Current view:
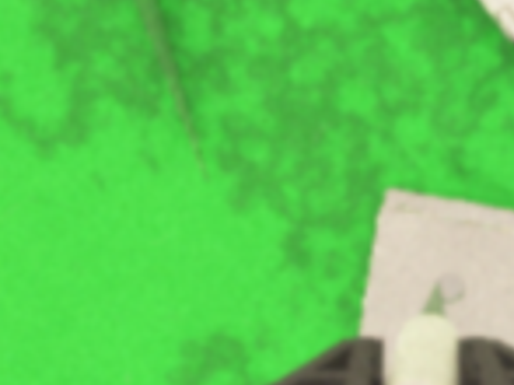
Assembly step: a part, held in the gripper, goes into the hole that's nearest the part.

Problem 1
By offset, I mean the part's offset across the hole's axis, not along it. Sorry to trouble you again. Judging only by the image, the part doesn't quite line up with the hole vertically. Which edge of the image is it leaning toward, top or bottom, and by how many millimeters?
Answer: Top, 1.3 mm
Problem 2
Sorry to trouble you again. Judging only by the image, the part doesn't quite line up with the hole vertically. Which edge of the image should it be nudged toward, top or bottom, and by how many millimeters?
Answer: Bottom, 1.3 mm
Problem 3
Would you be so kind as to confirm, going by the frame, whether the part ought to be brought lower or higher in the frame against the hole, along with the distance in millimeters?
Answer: Lower, 1.3 mm
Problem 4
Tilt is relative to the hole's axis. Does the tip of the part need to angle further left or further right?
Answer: Further left
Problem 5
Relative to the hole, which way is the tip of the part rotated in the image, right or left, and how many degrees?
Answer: Right, 3 degrees
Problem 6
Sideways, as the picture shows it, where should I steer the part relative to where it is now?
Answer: Further right
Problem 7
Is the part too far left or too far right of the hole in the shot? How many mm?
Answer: Left, 2.8 mm
